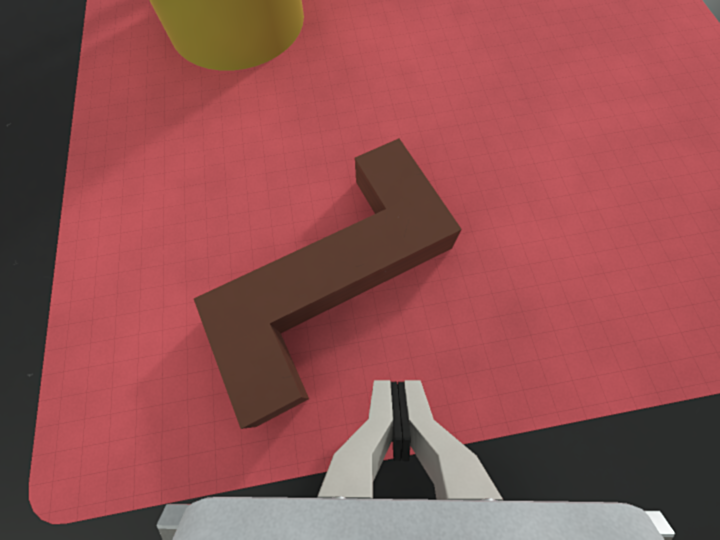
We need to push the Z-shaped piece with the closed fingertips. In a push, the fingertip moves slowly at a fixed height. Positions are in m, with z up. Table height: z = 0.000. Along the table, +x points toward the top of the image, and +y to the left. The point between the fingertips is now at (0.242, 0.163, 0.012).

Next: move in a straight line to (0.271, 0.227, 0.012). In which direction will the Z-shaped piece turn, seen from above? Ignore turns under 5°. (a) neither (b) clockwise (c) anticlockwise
b

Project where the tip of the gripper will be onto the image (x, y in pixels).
(233, 313)
